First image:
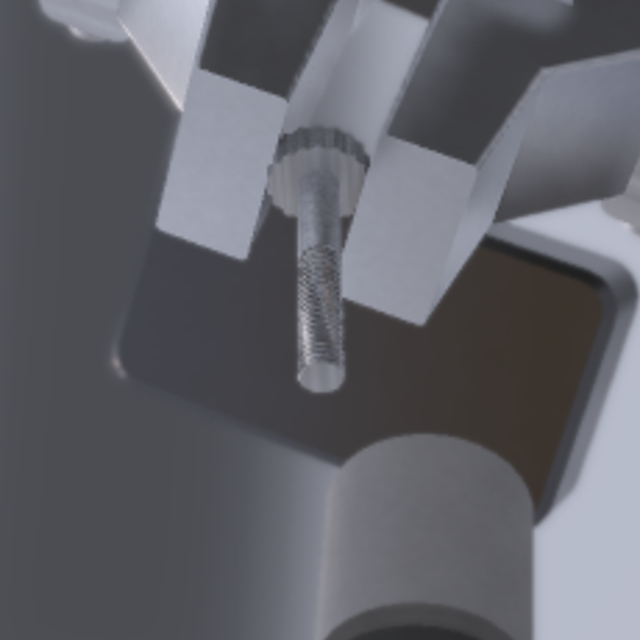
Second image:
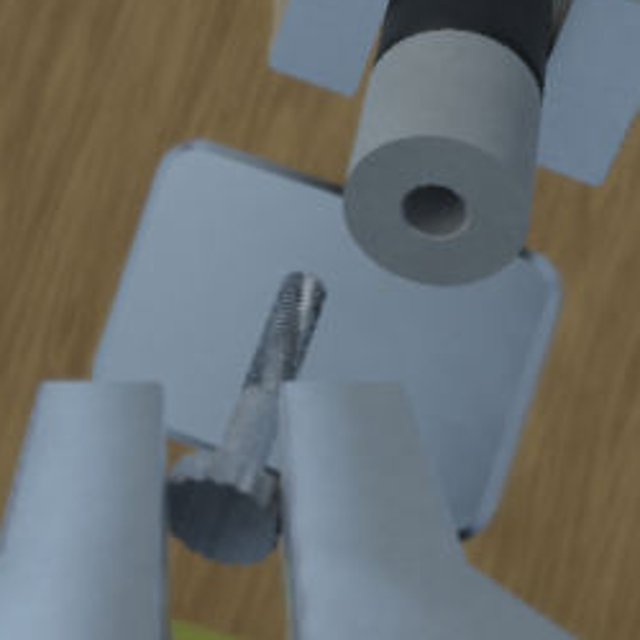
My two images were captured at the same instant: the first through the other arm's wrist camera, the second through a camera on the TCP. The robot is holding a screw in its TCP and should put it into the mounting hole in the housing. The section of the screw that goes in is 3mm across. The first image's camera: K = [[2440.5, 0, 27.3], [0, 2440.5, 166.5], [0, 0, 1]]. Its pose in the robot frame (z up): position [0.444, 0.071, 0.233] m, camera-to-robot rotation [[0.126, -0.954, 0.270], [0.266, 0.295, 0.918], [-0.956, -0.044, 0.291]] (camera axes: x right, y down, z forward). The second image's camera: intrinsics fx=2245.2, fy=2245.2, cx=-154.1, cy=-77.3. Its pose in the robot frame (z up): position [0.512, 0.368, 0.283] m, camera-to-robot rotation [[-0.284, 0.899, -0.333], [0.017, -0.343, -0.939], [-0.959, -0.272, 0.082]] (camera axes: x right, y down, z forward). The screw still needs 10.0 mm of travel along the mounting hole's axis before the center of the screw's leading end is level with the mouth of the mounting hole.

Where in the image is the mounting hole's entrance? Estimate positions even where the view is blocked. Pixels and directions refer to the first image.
[429, 511]
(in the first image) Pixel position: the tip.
[321, 378]
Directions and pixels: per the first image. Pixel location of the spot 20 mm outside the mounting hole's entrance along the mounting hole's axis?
[437, 305]
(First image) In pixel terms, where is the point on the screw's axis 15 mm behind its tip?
[319, 218]
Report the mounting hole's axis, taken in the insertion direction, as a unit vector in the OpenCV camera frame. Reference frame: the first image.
[-0.16, 0.58, -0.80]
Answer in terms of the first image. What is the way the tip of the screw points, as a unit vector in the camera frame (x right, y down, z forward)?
[-0.08, 0.67, -0.74]
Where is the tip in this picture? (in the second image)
[304, 287]
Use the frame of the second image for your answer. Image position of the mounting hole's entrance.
[434, 212]
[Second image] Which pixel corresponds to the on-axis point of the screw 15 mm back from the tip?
[243, 452]
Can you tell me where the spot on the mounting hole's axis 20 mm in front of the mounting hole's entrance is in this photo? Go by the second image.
[402, 403]
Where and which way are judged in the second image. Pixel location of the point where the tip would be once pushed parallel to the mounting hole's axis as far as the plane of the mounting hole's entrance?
[326, 199]
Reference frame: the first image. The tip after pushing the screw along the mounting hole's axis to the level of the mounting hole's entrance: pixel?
[311, 484]
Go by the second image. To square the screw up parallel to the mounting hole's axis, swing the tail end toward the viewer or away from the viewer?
Toward
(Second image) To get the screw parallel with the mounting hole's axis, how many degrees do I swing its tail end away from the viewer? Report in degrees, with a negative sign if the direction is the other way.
-6.3
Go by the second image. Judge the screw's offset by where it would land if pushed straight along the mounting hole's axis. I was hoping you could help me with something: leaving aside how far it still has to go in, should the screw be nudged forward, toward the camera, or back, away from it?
forward
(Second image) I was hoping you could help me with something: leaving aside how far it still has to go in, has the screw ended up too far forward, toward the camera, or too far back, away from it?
back
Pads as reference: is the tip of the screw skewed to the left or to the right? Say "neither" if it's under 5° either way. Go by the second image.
Right
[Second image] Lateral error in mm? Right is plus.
-7.2 mm
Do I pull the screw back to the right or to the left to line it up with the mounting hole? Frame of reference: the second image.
right
